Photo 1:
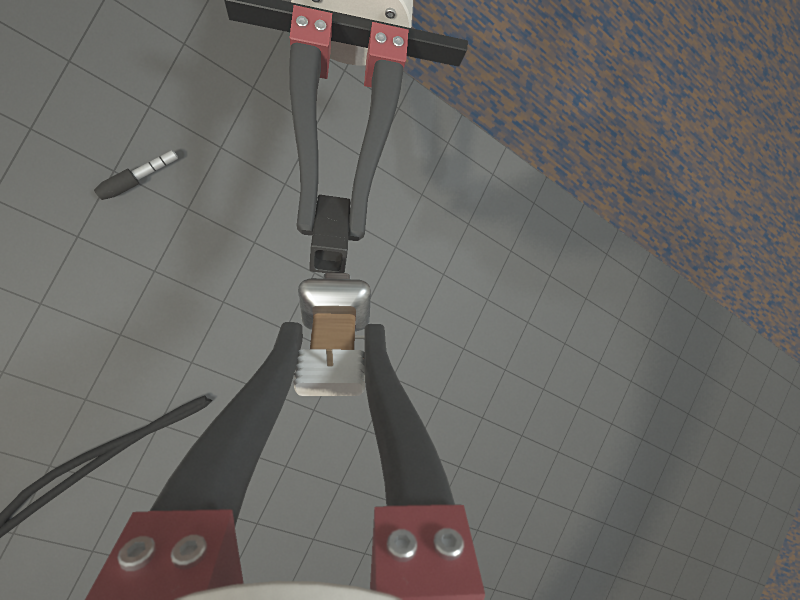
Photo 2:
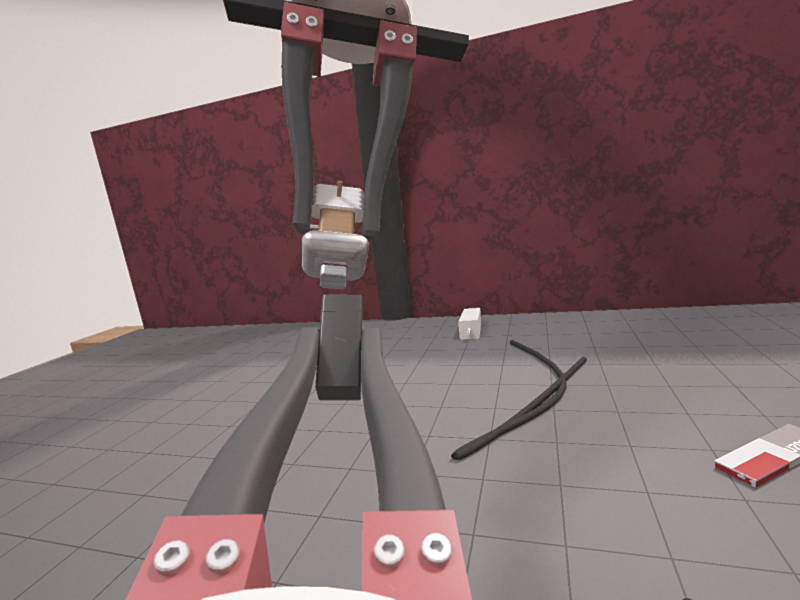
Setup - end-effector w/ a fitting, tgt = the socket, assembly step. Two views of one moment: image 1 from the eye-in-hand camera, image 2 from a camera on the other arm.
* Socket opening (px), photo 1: [328, 261]
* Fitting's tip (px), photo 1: [337, 281]
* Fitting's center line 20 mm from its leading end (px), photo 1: [334, 319]
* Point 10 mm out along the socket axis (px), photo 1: [326, 278]
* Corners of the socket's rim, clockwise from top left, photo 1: [315, 249], [342, 253], [340, 272], [313, 269]
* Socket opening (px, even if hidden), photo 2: [343, 304]
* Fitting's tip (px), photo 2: [333, 281]
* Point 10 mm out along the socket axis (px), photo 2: [344, 283]
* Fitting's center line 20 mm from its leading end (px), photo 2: [335, 243]
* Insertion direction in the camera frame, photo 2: [0.03, 0.86, -0.52]
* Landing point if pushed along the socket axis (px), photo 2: [331, 304]
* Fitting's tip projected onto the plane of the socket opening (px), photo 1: [338, 263]

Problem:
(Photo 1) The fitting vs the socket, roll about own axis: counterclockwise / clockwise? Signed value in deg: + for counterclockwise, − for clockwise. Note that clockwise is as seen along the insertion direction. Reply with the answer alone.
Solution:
6

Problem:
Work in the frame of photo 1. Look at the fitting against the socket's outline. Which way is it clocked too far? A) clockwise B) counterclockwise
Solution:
B

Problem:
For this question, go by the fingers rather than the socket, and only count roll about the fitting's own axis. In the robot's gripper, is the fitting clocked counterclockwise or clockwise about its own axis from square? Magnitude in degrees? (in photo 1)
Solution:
0°

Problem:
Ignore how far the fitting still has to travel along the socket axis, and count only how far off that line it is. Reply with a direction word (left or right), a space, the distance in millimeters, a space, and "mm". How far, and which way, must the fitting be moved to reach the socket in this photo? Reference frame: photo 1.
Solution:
left 4 mm
